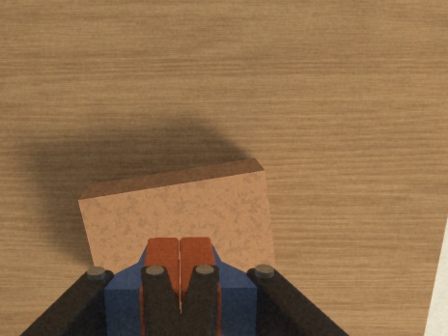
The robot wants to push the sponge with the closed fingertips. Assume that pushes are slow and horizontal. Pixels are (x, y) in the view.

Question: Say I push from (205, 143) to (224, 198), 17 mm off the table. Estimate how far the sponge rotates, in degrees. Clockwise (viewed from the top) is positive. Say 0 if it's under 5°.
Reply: 22
